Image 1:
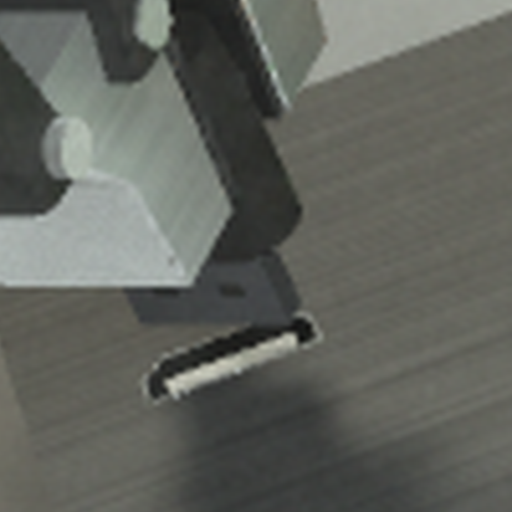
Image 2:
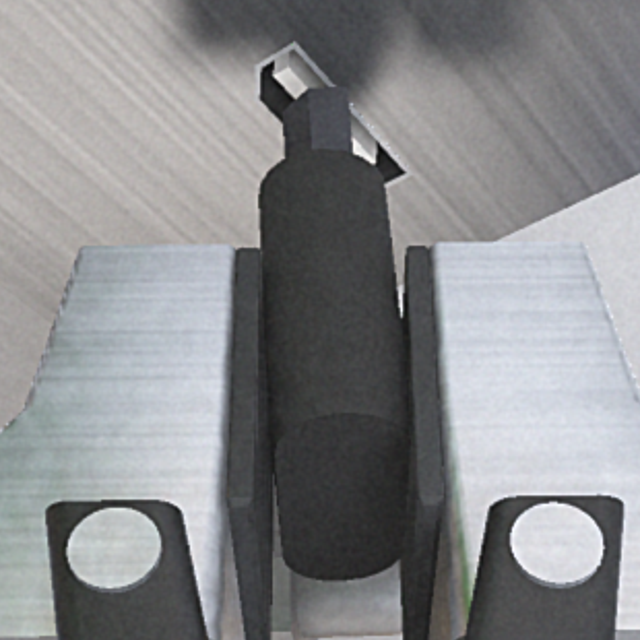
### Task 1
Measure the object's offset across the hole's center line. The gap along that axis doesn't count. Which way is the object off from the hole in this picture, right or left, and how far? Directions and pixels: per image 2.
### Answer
Left, 0.7 mm
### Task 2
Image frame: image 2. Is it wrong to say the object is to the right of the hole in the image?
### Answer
Yes
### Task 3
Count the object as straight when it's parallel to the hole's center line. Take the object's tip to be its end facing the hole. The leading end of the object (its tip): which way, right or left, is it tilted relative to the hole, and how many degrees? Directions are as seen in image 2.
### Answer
Left, 5°
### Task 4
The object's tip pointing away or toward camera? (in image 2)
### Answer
toward
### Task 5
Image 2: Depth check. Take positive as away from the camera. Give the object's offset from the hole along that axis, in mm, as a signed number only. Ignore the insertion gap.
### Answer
-0.8
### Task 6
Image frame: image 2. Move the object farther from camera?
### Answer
Yes
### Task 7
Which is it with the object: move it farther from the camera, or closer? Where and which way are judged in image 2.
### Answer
Move it farther from the camera, 0.8 mm.
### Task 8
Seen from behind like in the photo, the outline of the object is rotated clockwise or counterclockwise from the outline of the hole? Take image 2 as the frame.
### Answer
clockwise
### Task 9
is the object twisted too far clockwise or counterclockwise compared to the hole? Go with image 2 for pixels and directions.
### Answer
clockwise
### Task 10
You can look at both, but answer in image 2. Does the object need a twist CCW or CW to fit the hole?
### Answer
It needs a 36° twist CCW.
